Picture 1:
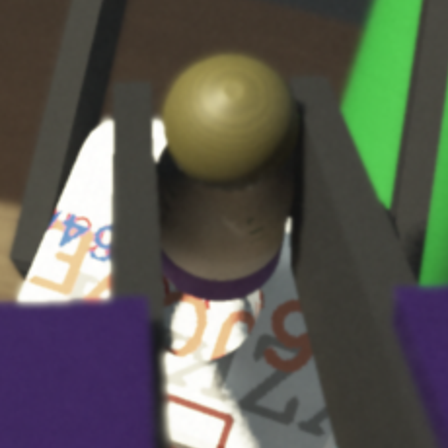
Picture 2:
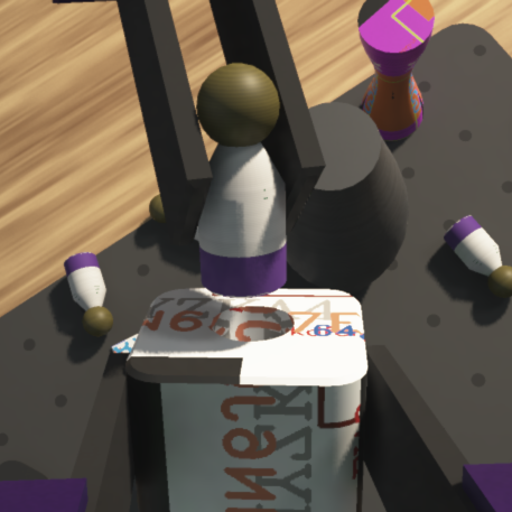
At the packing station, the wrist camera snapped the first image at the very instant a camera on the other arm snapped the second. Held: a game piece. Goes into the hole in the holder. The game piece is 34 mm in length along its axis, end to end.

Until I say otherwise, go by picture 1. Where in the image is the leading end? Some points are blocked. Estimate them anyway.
(217, 242)
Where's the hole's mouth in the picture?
(196, 297)
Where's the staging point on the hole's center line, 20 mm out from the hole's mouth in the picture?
(200, 226)
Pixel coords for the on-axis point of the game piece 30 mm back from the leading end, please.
(231, 112)
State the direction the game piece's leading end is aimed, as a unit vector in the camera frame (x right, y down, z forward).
[-0.02, 0.51, 0.86]
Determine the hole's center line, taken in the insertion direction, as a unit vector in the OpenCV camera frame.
[-0.01, 0.51, 0.86]
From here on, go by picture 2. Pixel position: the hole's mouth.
(252, 322)
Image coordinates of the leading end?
(244, 282)
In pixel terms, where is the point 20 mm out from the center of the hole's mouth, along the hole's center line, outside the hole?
(250, 208)
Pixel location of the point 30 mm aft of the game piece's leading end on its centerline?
(237, 92)
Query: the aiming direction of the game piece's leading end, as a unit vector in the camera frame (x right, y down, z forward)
[0.03, 0.91, 0.41]
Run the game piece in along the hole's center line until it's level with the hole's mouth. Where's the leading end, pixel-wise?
(245, 331)
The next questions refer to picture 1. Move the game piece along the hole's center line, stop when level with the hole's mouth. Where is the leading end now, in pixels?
(214, 272)
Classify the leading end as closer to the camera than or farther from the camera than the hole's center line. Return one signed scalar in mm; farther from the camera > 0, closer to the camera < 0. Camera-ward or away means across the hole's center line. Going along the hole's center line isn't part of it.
+3.0
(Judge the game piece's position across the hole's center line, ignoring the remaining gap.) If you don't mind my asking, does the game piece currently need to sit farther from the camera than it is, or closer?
closer
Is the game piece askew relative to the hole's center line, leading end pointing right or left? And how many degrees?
0°
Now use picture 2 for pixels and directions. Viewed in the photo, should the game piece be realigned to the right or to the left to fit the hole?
Right
